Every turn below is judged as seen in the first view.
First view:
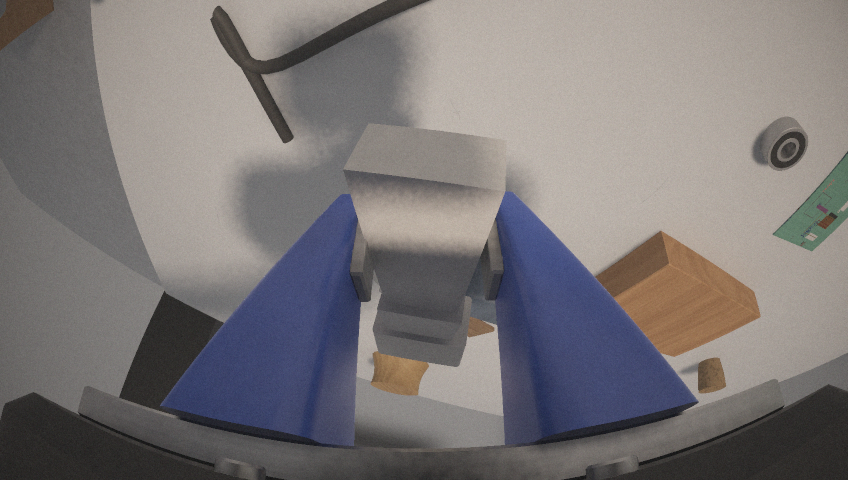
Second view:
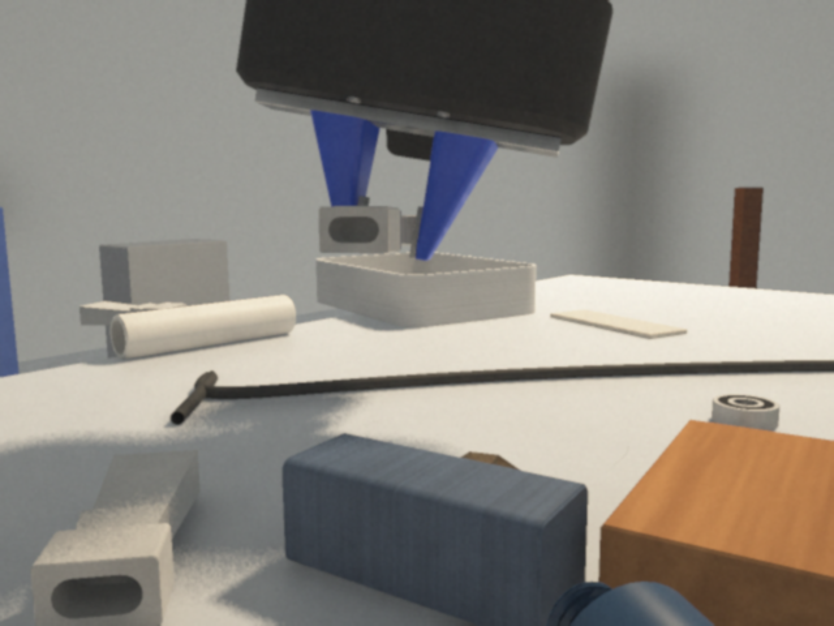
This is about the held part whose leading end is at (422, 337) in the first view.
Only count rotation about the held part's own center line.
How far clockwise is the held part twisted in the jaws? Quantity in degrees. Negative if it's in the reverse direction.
10.3
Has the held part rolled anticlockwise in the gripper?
no
